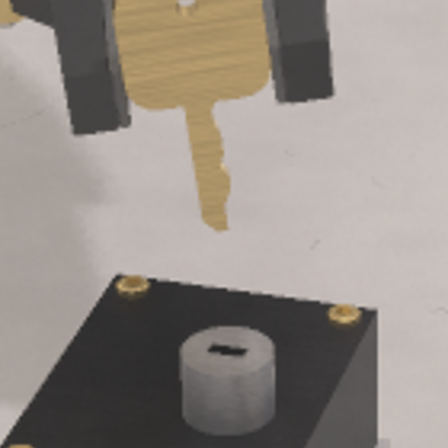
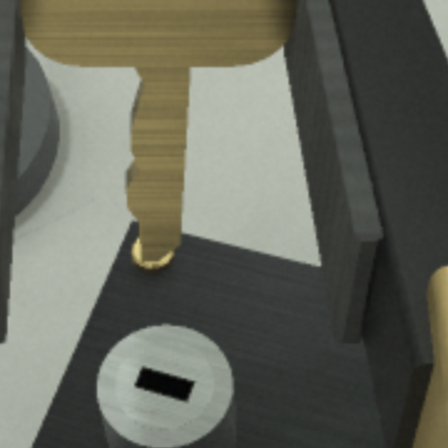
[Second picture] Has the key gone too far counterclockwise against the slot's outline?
Yes
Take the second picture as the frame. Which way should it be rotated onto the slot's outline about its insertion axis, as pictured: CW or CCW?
CW
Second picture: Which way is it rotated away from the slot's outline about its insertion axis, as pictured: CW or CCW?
CCW
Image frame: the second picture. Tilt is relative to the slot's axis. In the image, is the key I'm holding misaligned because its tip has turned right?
No
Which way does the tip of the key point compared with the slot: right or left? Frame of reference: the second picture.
Left
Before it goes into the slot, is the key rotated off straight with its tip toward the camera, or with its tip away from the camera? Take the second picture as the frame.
It's rotated with its tip toward the camera.
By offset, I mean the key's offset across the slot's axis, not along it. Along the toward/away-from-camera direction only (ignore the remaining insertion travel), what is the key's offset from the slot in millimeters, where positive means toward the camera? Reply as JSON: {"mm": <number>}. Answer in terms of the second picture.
{"mm": -1.1}
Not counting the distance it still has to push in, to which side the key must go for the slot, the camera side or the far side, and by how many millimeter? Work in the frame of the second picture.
To the camera side, 1.1 mm.
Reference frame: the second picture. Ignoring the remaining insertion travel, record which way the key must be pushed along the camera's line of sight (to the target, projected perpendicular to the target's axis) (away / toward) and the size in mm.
Toward, 1.1 mm
